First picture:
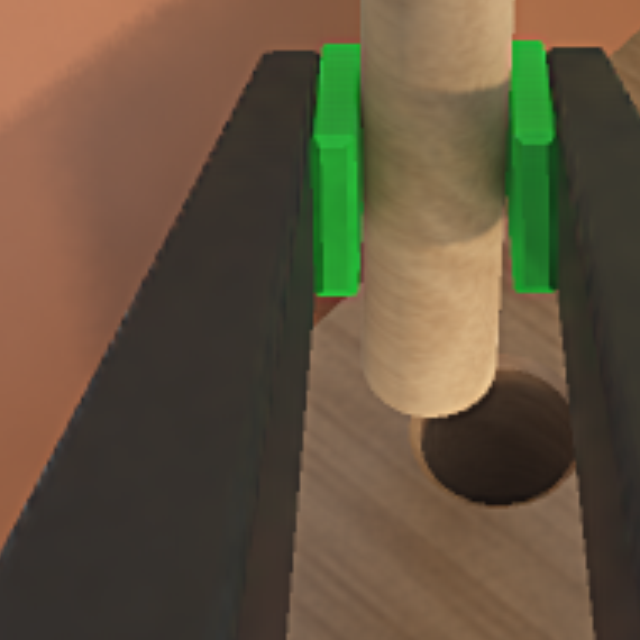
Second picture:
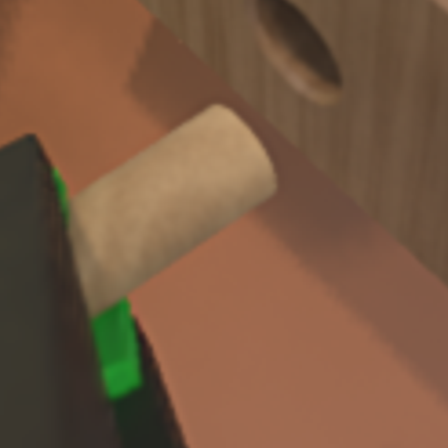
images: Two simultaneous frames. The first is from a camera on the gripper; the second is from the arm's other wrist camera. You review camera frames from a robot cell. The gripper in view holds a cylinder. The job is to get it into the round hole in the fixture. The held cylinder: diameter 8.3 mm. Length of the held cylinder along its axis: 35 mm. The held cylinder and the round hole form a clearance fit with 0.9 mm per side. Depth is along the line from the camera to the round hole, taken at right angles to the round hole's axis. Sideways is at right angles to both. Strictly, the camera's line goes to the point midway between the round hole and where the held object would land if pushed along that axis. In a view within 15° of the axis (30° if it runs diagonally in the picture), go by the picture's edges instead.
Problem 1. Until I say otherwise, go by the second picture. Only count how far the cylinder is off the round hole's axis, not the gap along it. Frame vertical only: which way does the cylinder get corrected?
Toward the top

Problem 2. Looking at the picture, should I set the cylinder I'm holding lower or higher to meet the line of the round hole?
higher

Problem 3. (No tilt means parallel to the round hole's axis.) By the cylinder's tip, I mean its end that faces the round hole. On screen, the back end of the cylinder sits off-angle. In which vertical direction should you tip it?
Down

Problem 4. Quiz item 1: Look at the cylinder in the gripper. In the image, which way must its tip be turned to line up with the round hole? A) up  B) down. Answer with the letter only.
A

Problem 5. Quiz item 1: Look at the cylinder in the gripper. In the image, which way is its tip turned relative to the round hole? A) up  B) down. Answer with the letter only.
B
